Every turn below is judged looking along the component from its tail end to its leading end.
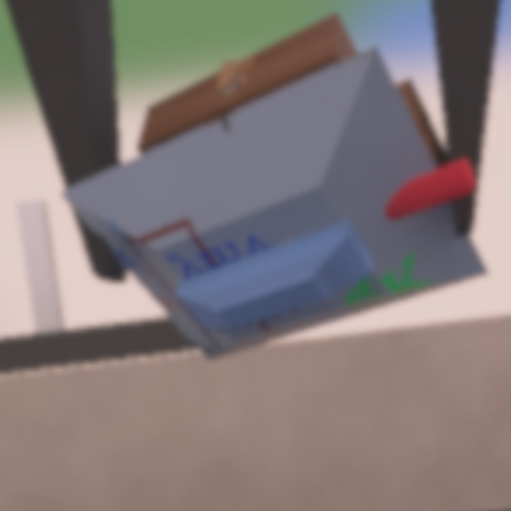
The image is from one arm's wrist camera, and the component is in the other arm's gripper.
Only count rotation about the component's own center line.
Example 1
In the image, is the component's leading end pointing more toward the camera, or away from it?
Toward

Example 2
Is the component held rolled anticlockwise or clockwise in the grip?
Clockwise

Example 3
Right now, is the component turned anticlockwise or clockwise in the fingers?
Clockwise
